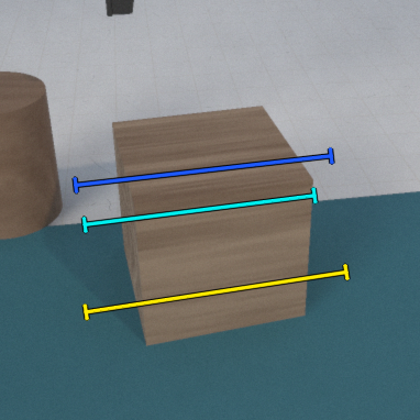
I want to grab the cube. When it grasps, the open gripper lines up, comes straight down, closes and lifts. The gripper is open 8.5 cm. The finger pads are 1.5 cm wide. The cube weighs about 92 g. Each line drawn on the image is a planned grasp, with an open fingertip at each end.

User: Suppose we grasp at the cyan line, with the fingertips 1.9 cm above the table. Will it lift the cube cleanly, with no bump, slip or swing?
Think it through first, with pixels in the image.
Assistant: Open fingertips: [84, 224] and [314, 195]
Way in: clear.
The fingers overlap it by 3.4 cm from their tips.
Width at the pads: 5.3 cm
Once gripped, the pads press on it head-on.
Weight: about 92 g
Center of mass: [207, 218], 1.7 cm horizontally from the middle of where it's gripped
The pads can hold that.
Answer: Yes
